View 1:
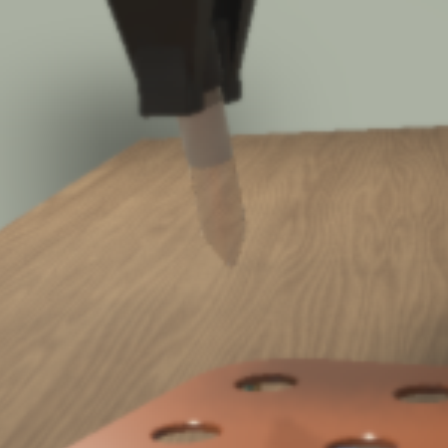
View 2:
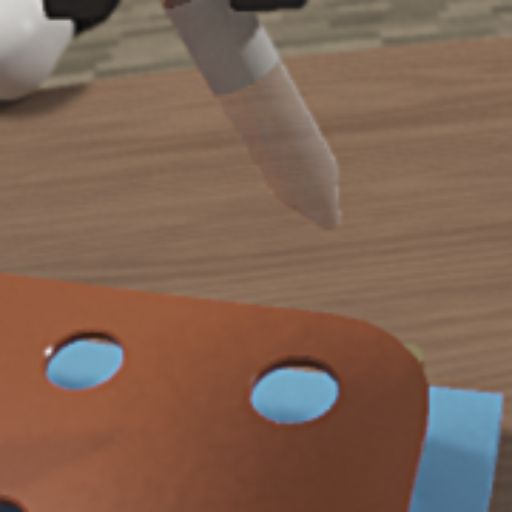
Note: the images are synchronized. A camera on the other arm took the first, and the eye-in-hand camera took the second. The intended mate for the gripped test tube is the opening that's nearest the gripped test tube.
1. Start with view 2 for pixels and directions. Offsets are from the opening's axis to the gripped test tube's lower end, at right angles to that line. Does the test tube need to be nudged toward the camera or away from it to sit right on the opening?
Toward it

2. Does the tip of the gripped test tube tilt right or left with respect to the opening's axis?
right

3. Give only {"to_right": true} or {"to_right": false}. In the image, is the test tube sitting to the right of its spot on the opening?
{"to_right": true}

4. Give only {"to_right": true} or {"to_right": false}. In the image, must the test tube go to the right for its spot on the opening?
{"to_right": false}

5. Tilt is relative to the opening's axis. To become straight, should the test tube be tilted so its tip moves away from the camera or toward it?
It should be tilted so its tip moves away from the camera.
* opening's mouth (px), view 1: (266, 382)
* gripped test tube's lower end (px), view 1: (231, 263)
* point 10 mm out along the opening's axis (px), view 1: (263, 334)
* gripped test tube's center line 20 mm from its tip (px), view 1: (214, 179)
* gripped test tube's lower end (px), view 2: (332, 225)
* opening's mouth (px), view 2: (293, 388)
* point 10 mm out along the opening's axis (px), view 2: (285, 338)
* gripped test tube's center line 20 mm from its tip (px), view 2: (263, 106)
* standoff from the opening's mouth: 23.3 mm
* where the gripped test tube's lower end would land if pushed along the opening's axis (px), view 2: (344, 349)
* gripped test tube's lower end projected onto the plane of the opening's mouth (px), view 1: (238, 373)

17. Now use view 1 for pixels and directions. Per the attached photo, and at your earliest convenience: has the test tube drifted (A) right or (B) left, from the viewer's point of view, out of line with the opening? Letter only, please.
B

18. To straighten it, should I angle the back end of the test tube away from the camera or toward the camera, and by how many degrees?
Away from the camera, 20.7 degrees

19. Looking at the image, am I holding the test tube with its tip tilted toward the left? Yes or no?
No
